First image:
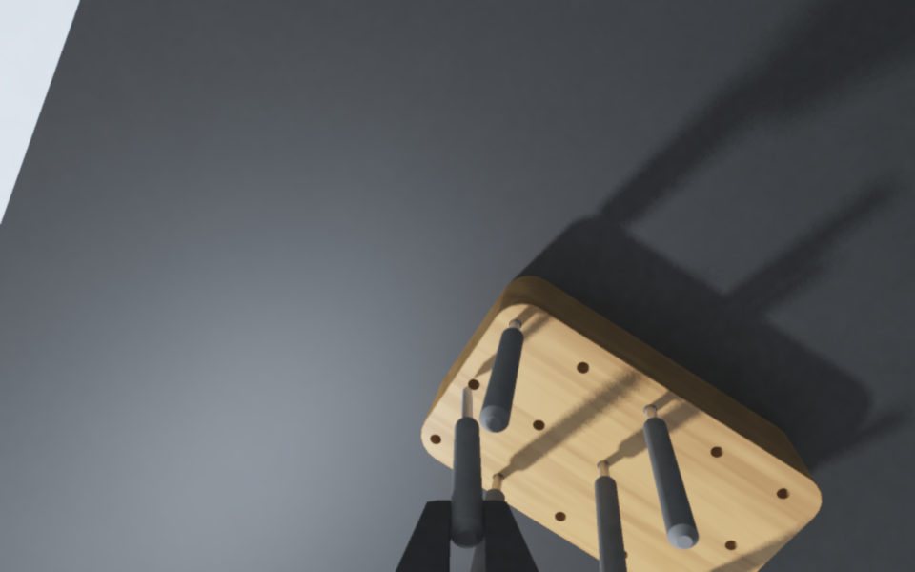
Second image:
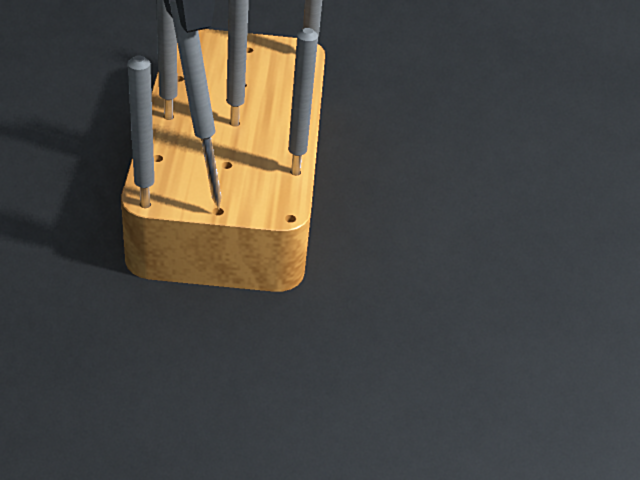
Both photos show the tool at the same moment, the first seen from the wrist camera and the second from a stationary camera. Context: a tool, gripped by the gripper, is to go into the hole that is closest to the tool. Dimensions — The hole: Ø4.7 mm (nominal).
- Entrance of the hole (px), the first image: (473, 384)
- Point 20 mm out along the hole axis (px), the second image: (218, 173)
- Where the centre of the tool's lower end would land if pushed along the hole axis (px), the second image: (218, 215)

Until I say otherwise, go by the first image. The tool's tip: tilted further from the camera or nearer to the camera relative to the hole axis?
Further

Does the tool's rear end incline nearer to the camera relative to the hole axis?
Yes
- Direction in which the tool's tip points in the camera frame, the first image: [0.00, -0.20, 0.98]
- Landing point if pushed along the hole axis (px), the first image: (468, 382)
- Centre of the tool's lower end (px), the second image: (218, 209)
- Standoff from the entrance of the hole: 3.3 mm

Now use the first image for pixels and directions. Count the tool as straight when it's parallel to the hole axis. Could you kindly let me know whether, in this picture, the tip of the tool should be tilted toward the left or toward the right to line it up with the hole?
The tip should be tilted toward the right.

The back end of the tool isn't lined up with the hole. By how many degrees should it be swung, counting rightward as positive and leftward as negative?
-6.8°
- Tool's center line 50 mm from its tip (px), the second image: (199, 100)
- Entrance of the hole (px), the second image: (218, 211)
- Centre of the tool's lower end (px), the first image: (467, 386)
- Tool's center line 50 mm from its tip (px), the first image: (467, 448)
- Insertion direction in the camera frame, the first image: [0.15, -0.30, 0.94]

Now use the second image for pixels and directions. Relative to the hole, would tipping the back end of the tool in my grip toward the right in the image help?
Yes
